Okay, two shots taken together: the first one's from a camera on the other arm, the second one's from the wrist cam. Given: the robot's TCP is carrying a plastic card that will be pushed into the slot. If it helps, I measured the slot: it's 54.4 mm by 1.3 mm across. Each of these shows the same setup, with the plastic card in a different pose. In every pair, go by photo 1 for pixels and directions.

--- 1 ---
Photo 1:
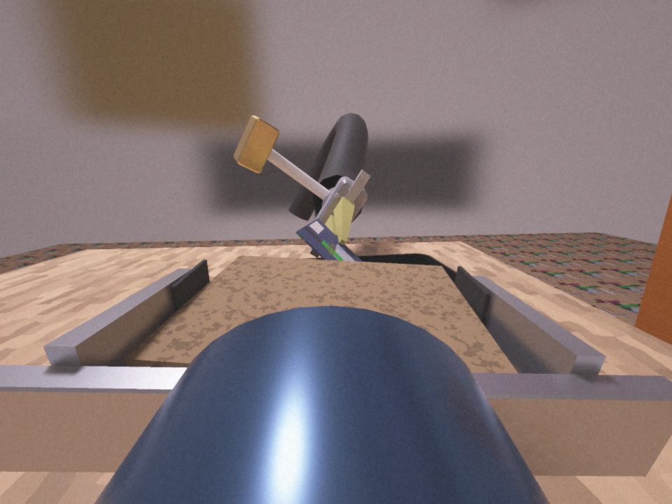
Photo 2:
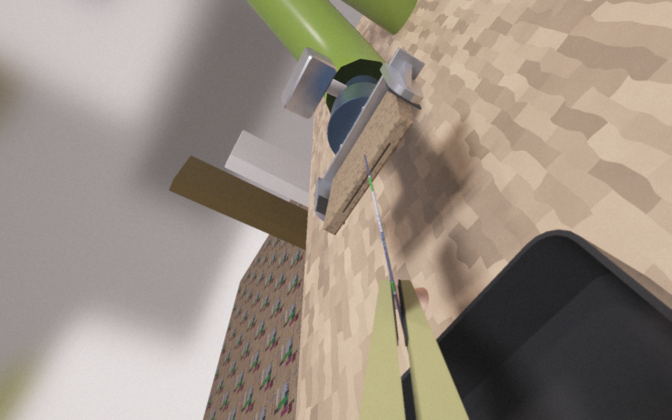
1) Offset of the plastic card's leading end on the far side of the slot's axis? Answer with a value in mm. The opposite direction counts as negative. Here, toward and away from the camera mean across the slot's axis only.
5.8

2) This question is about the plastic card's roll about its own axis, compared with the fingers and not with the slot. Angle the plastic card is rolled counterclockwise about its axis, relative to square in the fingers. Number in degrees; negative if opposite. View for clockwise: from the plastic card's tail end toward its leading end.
11

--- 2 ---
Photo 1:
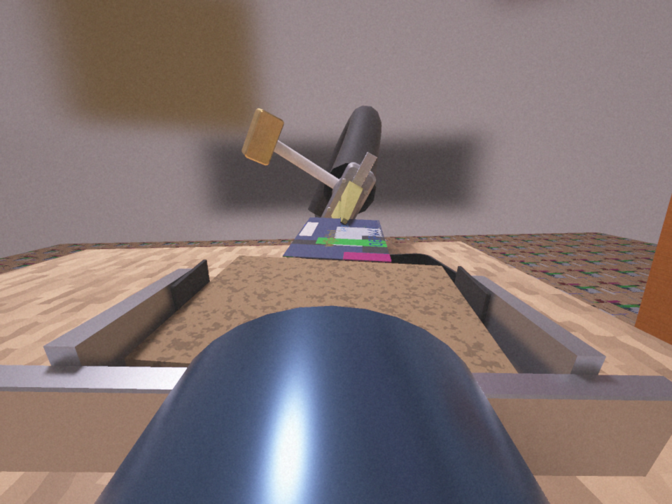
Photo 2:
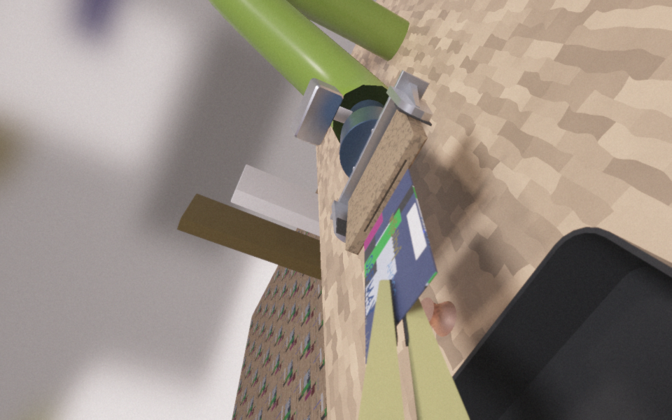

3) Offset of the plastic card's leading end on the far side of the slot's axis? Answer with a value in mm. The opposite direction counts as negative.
-0.1

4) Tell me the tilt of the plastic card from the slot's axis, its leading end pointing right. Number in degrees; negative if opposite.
0

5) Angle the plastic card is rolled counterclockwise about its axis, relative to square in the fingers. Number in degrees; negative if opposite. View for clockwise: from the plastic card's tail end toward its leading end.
-26

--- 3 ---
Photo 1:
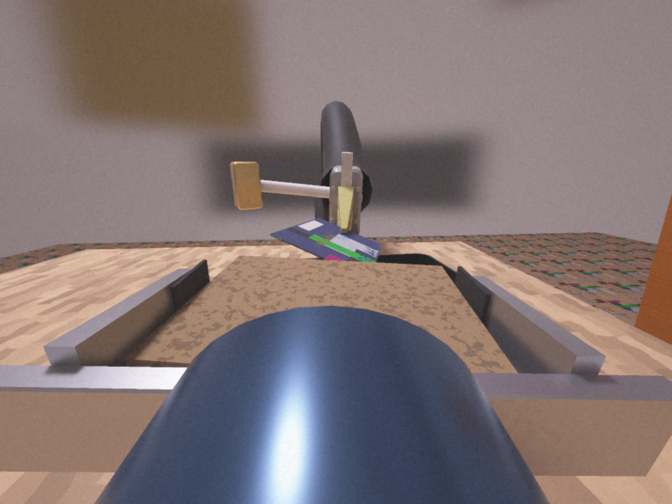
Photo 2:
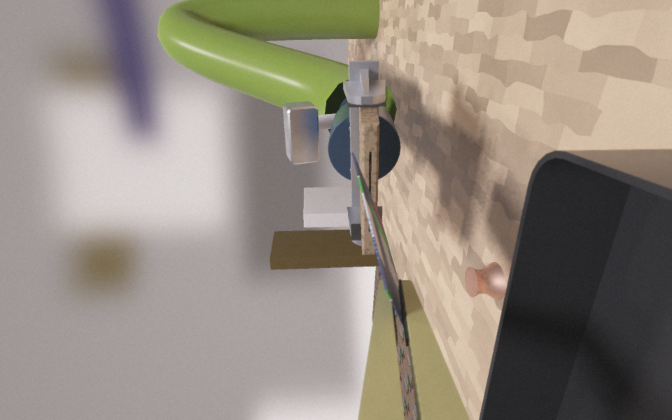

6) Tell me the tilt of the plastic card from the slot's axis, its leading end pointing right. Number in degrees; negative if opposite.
-11

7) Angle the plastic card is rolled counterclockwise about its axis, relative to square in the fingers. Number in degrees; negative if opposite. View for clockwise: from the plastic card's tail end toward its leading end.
18
